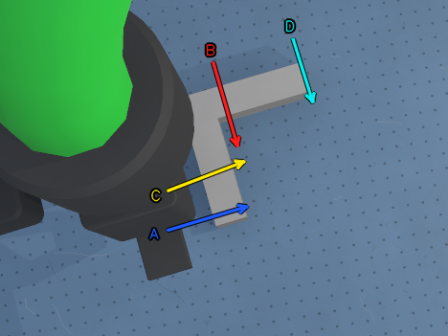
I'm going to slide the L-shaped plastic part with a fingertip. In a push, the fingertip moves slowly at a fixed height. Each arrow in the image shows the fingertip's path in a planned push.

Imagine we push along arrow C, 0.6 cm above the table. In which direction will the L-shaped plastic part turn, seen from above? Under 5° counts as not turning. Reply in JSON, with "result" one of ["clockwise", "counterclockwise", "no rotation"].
{"result": "counterclockwise"}
